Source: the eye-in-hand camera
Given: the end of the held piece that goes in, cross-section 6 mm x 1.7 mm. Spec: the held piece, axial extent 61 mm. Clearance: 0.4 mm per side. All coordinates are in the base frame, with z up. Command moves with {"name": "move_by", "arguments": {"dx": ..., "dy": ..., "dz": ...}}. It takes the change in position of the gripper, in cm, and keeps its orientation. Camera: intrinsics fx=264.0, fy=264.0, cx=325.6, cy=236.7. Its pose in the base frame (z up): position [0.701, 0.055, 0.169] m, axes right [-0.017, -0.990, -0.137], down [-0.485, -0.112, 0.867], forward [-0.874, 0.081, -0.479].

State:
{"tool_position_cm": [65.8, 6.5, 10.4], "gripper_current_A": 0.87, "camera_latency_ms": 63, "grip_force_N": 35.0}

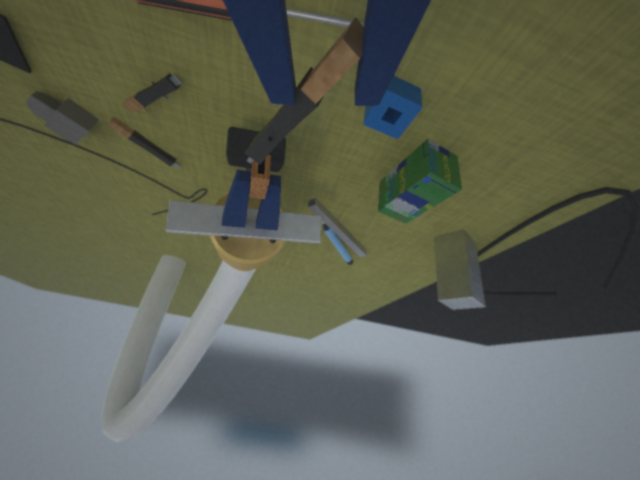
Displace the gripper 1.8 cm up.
{"name": "move_by", "arguments": {"dx": 0.0, "dy": 0.0, "dz": 1.8}}
